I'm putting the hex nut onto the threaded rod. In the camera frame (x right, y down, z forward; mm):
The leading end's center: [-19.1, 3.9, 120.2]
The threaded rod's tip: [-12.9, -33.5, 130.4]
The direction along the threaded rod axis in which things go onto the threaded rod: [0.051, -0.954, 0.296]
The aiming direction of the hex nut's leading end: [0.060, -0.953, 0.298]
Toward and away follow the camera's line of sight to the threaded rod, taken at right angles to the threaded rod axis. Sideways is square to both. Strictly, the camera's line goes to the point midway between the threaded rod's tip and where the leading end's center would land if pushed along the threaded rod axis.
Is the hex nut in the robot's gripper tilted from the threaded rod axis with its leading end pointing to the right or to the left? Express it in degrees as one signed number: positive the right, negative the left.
1
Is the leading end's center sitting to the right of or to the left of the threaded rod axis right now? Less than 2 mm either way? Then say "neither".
Left
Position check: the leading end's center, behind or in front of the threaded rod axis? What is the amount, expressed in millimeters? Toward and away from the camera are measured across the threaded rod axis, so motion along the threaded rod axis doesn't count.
Behind, 2.1 mm
